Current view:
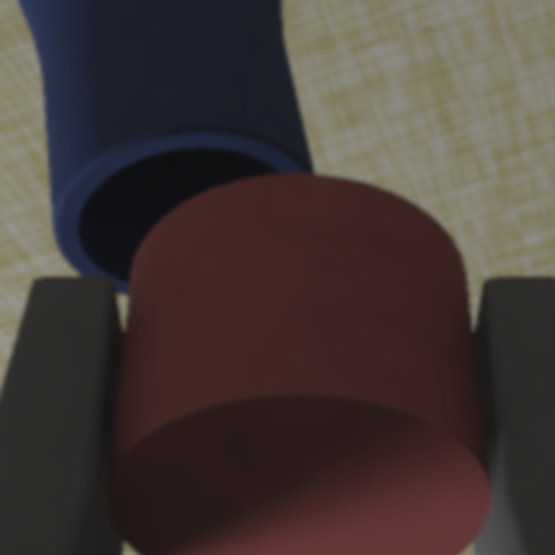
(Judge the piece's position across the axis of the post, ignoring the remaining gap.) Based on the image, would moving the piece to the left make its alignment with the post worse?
No

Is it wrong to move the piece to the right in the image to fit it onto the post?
Yes

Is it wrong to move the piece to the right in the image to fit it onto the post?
Yes

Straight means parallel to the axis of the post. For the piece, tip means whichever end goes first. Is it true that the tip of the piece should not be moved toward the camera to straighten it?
No

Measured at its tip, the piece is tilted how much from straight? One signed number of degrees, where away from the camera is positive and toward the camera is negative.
+4°

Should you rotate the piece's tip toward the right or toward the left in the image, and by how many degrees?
Toward the left, 9°

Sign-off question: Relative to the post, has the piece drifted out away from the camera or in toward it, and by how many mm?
In toward the camera, 2 mm

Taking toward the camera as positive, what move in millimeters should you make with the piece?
-2 mm
